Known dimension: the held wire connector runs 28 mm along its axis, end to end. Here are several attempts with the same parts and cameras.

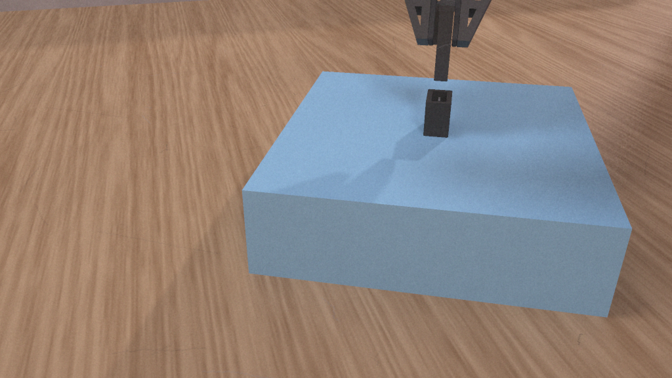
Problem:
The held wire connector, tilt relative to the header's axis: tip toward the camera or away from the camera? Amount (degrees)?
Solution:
0°
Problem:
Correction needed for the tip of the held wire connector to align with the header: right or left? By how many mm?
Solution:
0.0 mm
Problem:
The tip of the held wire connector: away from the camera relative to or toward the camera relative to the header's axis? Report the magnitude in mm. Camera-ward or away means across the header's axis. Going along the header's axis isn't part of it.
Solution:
0.0 mm
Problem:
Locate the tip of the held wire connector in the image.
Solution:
[441, 76]
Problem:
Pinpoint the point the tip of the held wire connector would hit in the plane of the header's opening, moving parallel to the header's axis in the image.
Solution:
[439, 96]

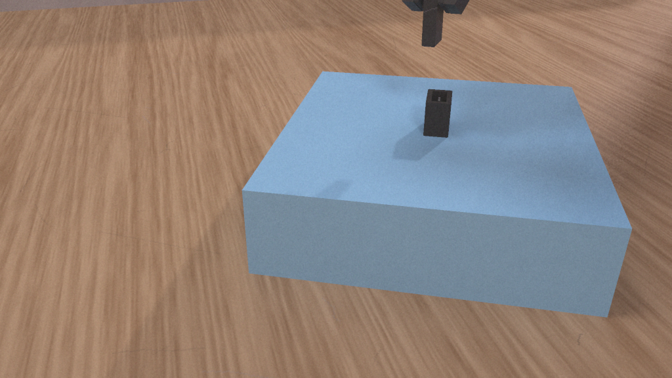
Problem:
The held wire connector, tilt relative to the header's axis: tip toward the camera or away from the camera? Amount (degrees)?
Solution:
0°
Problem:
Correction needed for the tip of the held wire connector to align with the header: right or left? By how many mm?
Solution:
4.5 mm right
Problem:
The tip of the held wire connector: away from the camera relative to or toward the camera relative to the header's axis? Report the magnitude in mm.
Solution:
1.4 mm away
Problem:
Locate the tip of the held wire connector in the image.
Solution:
[431, 43]
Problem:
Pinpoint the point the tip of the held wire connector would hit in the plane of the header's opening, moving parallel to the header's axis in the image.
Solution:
[427, 94]

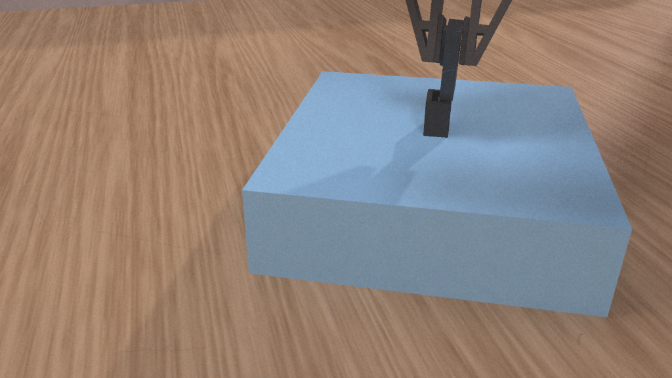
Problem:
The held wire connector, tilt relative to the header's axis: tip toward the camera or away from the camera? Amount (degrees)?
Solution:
15° away
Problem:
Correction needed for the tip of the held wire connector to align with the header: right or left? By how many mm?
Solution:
2.9 mm left
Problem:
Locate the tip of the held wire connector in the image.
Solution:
[447, 93]
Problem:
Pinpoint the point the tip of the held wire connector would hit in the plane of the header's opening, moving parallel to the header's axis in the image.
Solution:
[447, 96]

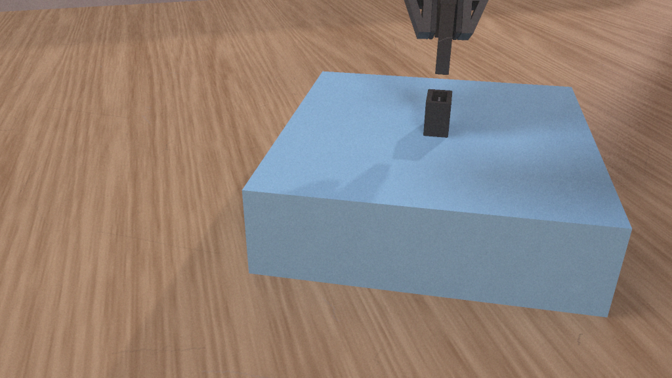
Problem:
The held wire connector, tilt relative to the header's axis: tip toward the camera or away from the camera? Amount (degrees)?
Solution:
0°
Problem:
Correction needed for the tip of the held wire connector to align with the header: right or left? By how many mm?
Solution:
0.3 mm left
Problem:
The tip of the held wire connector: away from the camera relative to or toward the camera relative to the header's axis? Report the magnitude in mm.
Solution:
0.2 mm toward
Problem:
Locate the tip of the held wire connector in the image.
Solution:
[442, 70]
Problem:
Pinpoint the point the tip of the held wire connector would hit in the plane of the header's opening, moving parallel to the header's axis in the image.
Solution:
[440, 96]

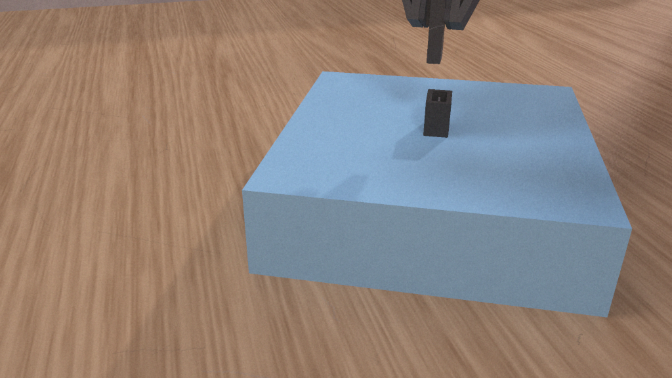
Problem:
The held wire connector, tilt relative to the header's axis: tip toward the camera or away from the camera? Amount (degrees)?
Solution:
0°
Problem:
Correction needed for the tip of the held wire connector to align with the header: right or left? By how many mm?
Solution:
3.0 mm right
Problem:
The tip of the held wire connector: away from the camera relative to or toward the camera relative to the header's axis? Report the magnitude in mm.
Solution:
2.2 mm toward
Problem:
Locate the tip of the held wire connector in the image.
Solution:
[434, 59]
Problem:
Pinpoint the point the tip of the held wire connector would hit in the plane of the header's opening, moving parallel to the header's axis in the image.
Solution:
[431, 97]

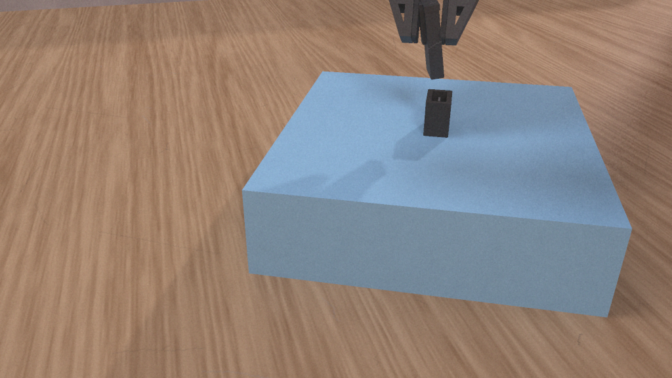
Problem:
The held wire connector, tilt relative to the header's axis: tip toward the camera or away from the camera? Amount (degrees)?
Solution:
5° away
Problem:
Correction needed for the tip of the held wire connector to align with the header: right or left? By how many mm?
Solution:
2.3 mm right
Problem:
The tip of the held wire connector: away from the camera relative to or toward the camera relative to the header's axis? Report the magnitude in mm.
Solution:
0.1 mm away
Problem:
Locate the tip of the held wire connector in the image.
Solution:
[435, 73]
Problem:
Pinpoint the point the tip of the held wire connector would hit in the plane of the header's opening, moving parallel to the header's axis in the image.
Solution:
[433, 95]

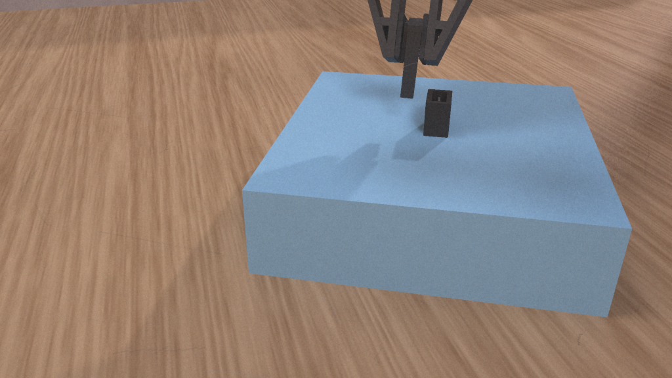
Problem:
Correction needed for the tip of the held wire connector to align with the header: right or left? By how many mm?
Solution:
12.4 mm right
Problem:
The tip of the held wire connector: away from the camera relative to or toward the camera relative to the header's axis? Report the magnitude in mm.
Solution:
0.1 mm away
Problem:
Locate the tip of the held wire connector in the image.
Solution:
[407, 93]
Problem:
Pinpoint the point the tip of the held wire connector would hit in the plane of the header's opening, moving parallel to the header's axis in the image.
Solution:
[407, 94]

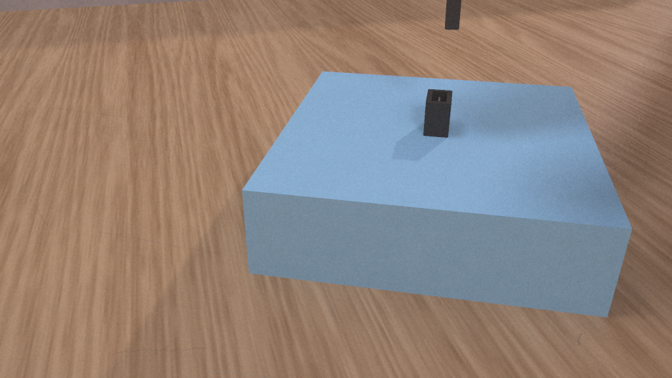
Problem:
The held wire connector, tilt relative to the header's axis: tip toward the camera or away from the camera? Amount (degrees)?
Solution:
4° away
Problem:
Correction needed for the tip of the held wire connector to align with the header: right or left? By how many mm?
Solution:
2.2 mm left
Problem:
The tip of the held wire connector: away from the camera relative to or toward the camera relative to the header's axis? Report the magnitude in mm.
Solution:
1.5 mm toward
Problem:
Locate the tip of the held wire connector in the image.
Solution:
[451, 25]
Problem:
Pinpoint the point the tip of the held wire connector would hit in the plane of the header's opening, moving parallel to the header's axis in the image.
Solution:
[445, 98]
